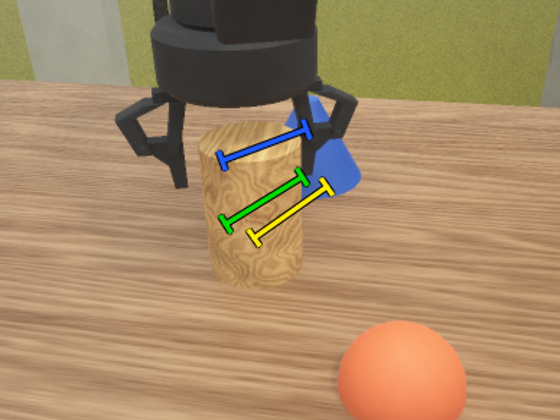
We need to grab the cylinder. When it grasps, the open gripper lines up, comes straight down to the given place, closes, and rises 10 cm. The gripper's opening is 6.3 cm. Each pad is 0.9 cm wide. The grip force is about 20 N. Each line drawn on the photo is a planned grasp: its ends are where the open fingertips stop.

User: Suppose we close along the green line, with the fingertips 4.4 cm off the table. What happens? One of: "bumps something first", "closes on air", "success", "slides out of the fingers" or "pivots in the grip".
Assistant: success
